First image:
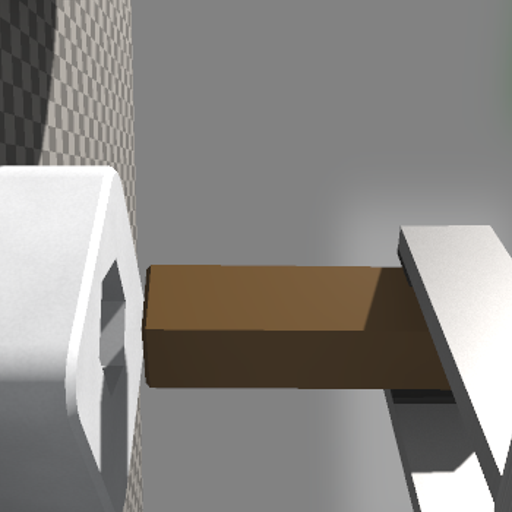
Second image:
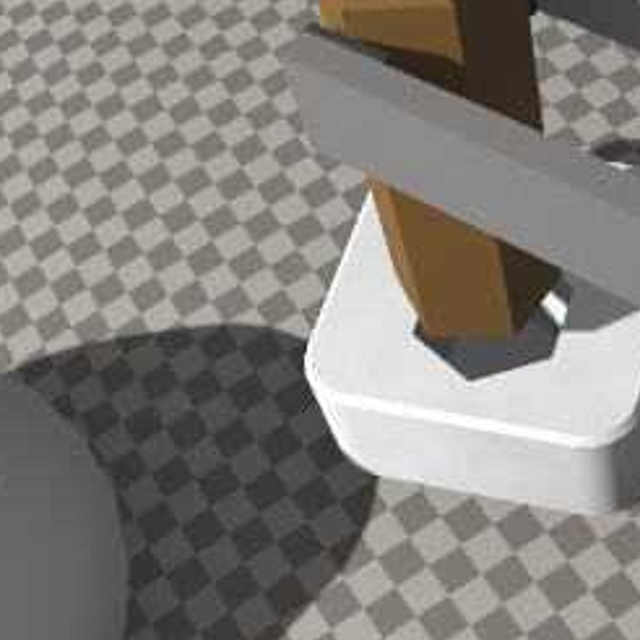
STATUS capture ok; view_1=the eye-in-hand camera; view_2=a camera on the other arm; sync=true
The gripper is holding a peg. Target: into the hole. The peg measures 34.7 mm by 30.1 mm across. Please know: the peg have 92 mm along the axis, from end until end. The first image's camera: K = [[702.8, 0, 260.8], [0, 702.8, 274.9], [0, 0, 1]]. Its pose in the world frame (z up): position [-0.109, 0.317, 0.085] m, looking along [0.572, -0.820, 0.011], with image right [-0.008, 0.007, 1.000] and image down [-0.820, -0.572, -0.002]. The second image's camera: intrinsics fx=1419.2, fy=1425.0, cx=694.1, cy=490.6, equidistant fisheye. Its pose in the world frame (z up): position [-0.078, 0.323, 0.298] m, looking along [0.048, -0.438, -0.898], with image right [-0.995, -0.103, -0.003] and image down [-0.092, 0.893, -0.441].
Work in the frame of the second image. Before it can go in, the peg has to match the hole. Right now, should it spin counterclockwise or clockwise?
counterclockwise
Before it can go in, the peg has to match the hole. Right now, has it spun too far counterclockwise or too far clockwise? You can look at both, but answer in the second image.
clockwise
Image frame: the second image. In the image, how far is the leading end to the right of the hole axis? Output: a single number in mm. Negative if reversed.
-1.3
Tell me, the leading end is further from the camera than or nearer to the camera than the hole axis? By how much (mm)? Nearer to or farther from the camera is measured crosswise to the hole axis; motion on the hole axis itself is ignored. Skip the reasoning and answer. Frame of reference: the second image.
Further, 2.3 mm
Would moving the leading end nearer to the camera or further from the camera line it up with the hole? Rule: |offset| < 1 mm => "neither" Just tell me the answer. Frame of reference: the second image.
Nearer
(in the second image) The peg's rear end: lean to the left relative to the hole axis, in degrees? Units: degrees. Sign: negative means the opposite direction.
0
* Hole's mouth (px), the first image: [113, 326]
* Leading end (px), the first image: [150, 323]
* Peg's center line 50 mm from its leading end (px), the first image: [345, 324]
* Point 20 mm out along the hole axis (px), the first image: [193, 326]
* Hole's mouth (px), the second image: [492, 310]
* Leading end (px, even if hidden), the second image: [479, 279]
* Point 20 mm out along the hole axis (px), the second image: [480, 255]
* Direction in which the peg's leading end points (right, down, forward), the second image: [0.00, 0.46, 0.89]
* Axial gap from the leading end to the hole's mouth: 8.9 mm
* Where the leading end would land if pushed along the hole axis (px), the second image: [485, 303]
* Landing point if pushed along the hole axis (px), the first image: [115, 323]
